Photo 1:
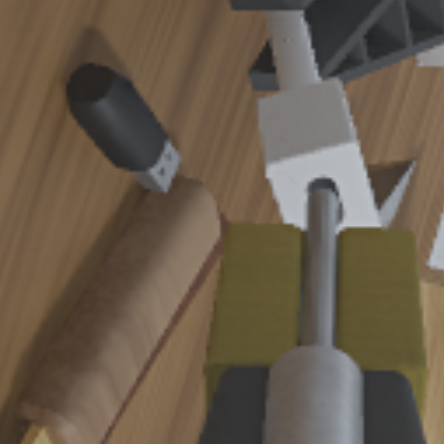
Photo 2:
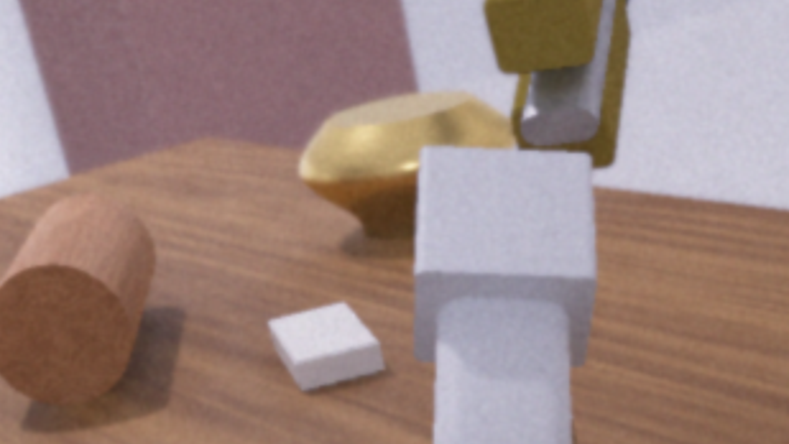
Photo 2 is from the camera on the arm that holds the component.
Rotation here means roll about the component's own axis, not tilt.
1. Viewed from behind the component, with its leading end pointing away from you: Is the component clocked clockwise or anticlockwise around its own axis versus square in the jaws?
clockwise
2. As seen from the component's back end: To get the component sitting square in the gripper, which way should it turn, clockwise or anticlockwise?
anticlockwise
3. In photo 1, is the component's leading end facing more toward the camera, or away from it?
toward
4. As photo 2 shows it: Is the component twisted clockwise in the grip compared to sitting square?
yes
